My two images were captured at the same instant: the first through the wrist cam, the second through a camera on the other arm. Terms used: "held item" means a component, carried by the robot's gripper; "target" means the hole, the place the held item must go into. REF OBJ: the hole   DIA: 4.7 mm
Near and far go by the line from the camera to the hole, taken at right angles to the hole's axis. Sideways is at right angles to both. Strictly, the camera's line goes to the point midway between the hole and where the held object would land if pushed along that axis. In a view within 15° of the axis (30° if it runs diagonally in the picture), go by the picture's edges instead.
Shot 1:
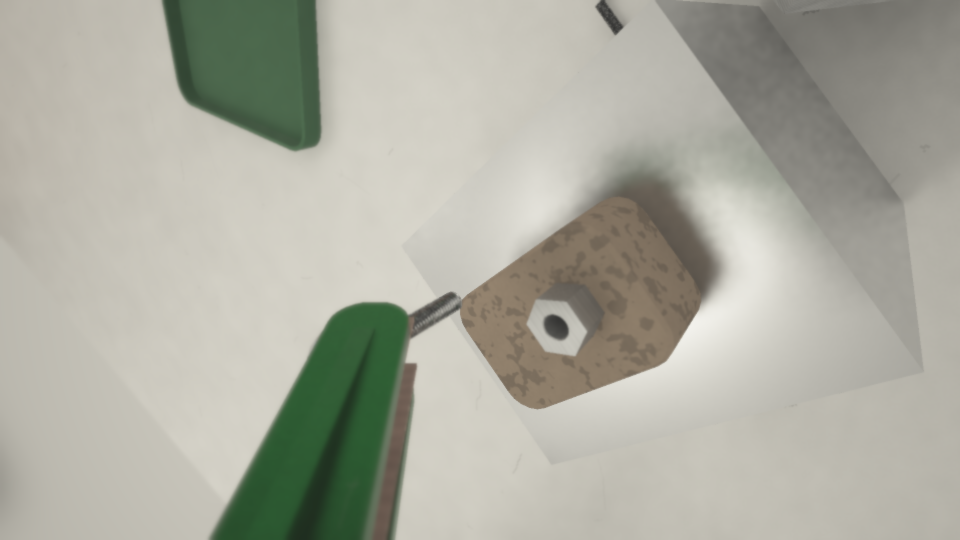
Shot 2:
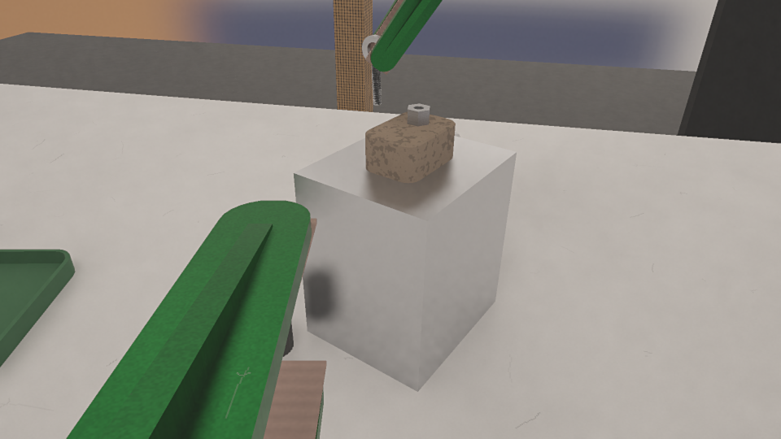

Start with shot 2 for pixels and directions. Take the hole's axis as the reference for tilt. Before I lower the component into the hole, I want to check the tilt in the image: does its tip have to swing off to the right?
No
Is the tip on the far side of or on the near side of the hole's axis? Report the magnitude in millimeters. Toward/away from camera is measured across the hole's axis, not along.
4.0 mm to the near side
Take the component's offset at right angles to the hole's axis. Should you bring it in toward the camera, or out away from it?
Out away from it
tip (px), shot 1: (454, 300)
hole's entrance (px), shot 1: (555, 327)
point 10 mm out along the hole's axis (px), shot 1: (525, 356)
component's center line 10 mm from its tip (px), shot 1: (417, 322)
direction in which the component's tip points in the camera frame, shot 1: [0.61, -0.33, 0.72]
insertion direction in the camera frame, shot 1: [0.58, -0.37, 0.73]
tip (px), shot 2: (377, 104)
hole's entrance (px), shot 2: (418, 107)
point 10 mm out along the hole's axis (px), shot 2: (419, 86)
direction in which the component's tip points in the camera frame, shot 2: [0.03, 0.87, 0.49]
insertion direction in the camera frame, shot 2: [-0.01, 0.86, 0.51]
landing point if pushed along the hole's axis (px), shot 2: (377, 109)
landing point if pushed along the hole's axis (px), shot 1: (463, 294)
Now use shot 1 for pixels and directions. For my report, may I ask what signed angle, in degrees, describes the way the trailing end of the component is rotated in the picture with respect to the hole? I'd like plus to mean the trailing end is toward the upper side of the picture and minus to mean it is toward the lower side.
+3°
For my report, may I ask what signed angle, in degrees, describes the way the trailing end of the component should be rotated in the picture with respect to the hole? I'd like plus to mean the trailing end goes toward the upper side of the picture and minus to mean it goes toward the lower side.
-3°
